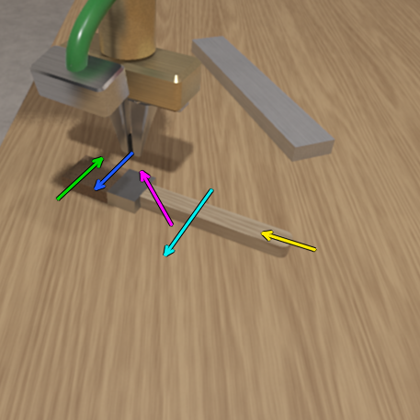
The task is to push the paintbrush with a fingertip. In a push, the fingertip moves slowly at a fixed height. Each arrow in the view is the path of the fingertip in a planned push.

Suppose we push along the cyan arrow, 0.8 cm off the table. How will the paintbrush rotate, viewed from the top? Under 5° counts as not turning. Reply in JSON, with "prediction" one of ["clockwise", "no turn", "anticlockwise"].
{"prediction": "clockwise"}

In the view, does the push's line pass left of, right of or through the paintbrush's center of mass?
Right of it

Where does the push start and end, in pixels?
From [211, 190] to [165, 254]
